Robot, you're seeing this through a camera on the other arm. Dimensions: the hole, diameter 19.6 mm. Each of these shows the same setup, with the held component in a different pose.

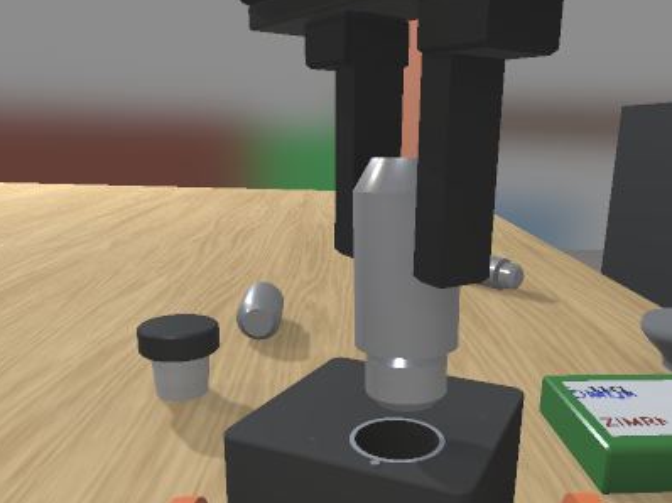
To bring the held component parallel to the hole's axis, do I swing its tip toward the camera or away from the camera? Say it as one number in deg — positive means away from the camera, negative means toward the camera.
3
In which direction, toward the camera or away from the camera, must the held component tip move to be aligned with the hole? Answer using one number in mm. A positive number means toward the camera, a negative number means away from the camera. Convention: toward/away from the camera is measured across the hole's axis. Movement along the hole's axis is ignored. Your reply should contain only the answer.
5
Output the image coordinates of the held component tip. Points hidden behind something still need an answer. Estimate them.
(406, 401)
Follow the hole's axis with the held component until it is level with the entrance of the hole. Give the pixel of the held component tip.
(404, 429)
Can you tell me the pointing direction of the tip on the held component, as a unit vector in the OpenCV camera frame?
[0.00, 0.97, 0.23]

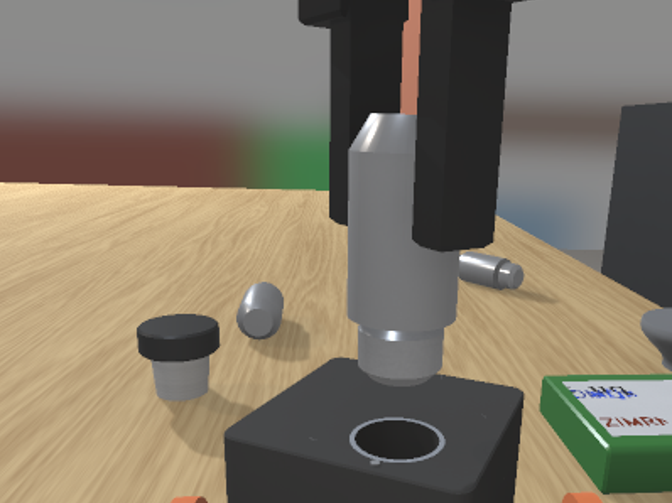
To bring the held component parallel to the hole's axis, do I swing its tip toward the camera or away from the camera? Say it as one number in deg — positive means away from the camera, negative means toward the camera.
0
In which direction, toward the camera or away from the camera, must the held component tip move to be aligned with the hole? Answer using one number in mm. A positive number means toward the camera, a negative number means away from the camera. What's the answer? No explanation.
0
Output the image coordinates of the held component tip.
(399, 375)
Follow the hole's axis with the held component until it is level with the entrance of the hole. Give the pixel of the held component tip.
(397, 438)
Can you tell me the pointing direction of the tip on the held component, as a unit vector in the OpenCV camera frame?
[-0.03, 0.96, 0.28]

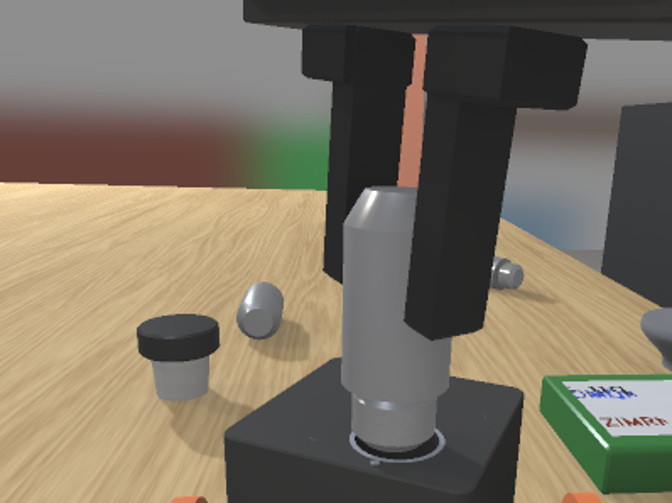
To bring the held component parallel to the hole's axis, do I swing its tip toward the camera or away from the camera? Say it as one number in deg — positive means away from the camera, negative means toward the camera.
0
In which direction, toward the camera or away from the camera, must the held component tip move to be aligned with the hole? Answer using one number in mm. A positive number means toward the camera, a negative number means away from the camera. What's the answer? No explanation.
-2
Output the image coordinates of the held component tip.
(392, 438)
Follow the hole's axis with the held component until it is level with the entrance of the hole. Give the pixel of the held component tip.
(392, 443)
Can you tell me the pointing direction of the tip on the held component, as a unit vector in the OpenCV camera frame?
[-0.04, 0.96, 0.28]

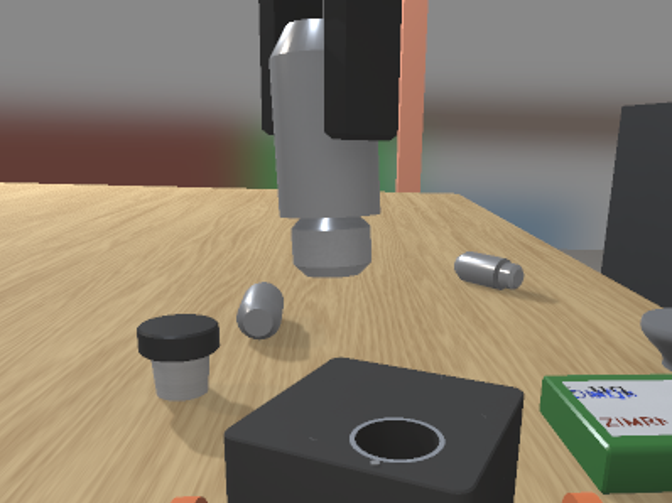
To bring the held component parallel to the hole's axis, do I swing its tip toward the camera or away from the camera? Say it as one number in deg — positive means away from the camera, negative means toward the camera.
4
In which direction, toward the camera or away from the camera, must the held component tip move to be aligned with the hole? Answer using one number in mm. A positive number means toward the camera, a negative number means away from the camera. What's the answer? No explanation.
18
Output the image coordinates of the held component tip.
(333, 273)
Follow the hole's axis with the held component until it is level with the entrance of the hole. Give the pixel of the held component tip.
(332, 405)
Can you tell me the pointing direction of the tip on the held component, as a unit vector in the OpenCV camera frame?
[0.03, 0.98, 0.21]

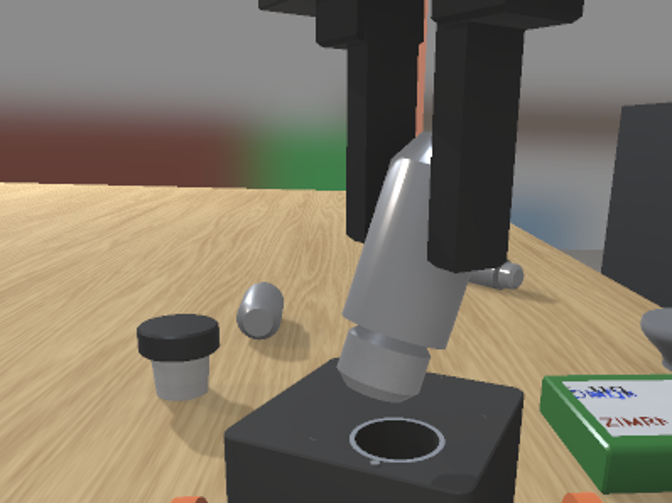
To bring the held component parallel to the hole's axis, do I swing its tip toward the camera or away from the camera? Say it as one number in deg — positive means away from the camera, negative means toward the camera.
11
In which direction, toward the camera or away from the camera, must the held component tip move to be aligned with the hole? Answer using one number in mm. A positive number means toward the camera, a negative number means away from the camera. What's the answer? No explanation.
-4
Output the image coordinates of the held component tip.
(374, 391)
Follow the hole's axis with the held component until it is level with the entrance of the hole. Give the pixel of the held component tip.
(372, 446)
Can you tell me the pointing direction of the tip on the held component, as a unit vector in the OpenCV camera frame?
[-0.31, 0.95, 0.10]

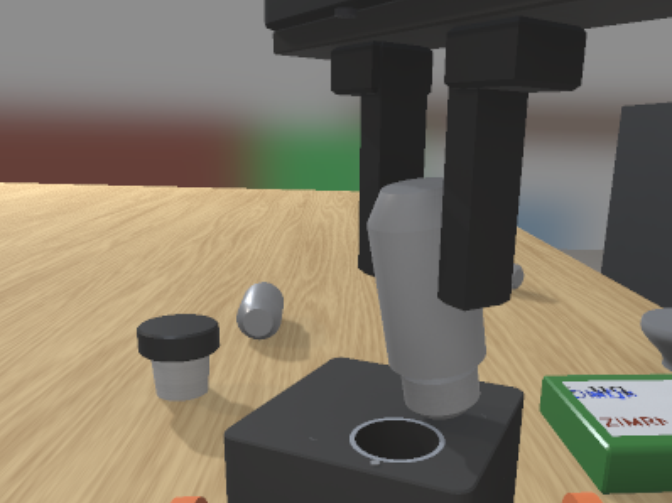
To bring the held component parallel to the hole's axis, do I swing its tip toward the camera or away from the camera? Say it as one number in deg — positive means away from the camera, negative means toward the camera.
-7
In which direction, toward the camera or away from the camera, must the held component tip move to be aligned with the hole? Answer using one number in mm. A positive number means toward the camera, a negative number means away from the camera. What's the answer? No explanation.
14
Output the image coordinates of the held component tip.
(443, 405)
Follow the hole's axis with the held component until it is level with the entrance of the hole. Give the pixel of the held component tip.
(442, 414)
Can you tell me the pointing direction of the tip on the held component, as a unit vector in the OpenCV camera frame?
[0.14, 0.91, 0.38]

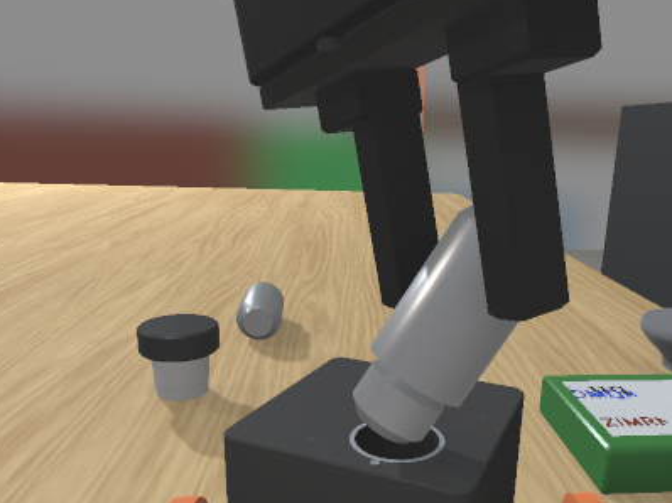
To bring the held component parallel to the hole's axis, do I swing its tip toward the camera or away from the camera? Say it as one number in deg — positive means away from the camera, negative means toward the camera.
5
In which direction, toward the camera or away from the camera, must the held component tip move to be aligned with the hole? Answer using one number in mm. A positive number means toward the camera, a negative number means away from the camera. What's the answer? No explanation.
-3
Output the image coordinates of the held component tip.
(381, 424)
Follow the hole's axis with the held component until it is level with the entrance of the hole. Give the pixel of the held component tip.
(381, 443)
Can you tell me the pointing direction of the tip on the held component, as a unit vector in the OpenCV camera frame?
[-0.54, 0.82, 0.17]

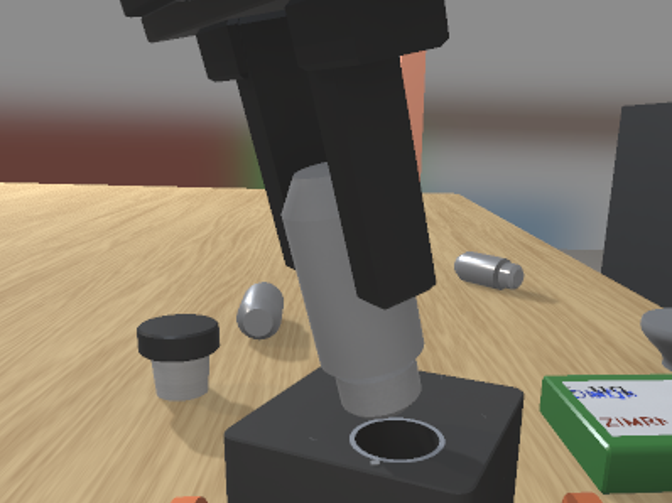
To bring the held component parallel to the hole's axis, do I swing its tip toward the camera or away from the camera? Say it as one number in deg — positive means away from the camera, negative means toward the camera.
-8
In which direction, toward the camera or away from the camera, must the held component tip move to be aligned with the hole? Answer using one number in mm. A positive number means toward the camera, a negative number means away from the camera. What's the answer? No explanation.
4
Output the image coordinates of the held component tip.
(383, 403)
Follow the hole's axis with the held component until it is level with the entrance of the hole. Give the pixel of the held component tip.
(382, 431)
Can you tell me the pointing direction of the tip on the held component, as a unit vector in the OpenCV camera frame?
[0.18, 0.89, 0.41]
